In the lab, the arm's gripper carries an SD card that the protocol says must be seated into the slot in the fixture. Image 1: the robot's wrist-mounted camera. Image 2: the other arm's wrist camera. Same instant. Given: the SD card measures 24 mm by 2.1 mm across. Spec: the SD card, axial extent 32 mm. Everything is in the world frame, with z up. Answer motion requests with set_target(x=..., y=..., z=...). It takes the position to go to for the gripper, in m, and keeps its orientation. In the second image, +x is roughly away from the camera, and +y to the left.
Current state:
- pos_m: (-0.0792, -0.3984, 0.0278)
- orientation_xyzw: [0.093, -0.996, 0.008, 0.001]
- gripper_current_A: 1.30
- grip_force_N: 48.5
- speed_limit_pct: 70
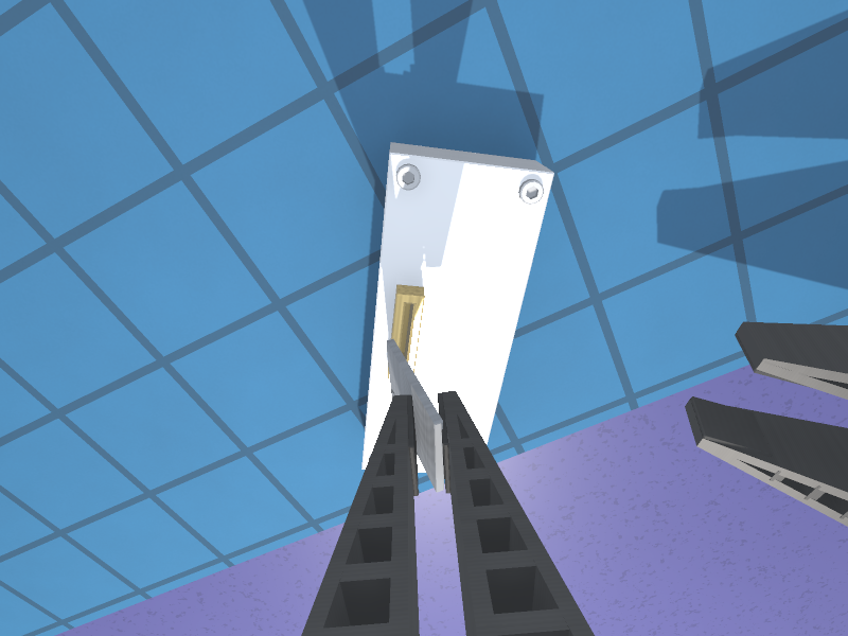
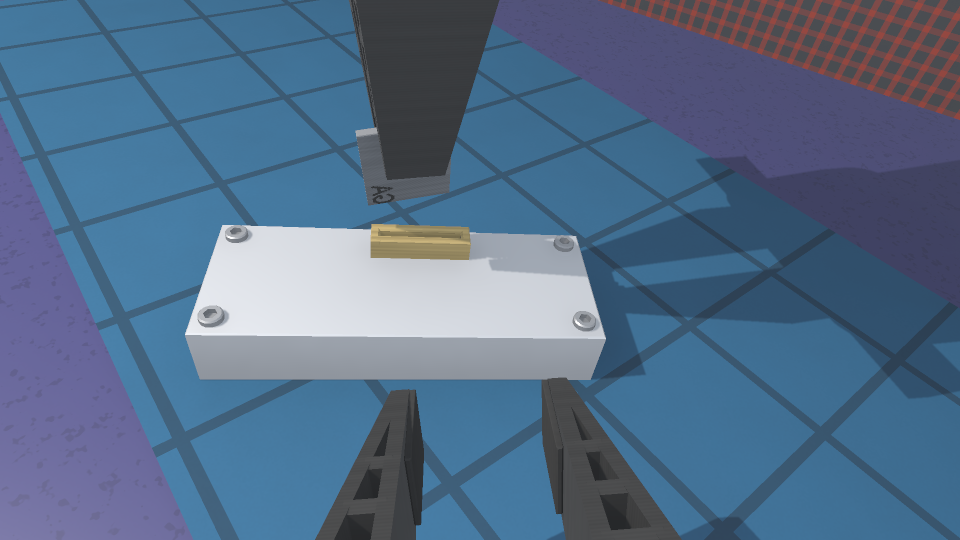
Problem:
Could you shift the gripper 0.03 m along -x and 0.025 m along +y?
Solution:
set_target(x=-0.1092, y=-0.3734, z=0.0278)
